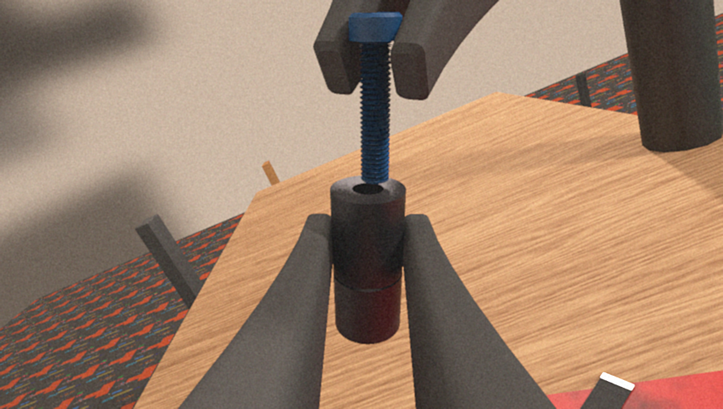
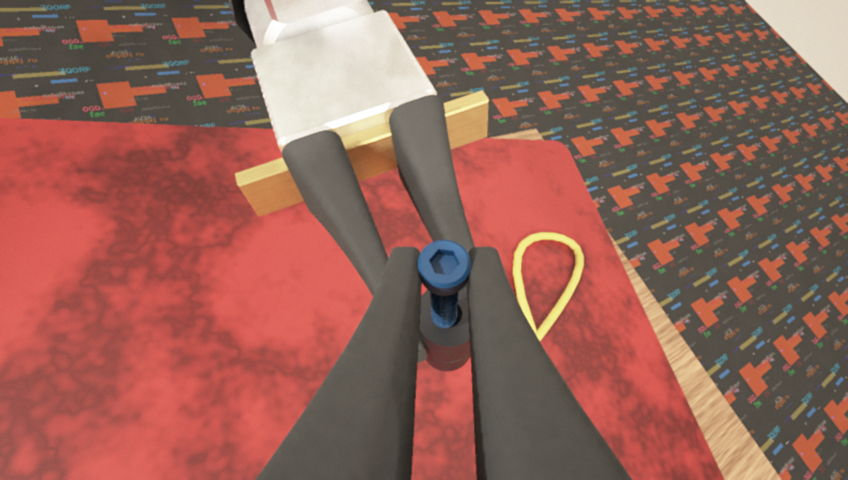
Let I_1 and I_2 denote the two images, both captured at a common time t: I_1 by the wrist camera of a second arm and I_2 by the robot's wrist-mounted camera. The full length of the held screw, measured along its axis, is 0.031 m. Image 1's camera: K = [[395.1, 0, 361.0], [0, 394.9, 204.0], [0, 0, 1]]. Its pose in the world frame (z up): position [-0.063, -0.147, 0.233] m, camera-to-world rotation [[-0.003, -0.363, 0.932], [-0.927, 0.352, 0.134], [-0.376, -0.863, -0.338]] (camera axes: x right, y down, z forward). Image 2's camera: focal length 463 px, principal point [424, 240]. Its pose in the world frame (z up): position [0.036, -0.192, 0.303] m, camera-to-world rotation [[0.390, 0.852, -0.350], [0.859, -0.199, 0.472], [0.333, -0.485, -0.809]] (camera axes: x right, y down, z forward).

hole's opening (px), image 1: [367, 188]
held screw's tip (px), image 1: [374, 178]
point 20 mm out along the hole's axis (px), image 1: [368, 88]
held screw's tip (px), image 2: [444, 316]
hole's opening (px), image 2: [448, 313]
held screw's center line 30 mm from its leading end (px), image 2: [444, 263]
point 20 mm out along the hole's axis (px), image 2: [450, 285]
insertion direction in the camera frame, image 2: [0.03, 0.42, 0.91]
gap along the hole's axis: 1.9 mm
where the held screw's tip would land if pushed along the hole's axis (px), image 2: [444, 318]
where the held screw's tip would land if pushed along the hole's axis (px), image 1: [374, 187]
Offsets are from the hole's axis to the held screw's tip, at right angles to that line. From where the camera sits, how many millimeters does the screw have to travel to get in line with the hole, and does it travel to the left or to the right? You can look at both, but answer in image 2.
1.0 mm, to the right
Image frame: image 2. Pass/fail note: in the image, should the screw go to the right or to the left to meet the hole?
To the right
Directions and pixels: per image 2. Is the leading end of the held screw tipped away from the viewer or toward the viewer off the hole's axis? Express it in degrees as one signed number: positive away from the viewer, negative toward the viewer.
-2
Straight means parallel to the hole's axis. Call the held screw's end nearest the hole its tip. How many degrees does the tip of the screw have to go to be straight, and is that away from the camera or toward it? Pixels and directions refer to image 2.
2°, away from the camera
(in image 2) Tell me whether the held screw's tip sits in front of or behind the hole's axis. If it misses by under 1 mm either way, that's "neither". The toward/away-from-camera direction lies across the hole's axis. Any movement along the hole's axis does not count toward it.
in front
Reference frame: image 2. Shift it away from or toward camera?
Away
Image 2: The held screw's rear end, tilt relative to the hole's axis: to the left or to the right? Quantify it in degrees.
0°
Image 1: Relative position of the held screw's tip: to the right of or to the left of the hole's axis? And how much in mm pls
right, 1.4 mm
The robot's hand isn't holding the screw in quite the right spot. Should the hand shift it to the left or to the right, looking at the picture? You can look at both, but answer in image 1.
It should shift it to the left.
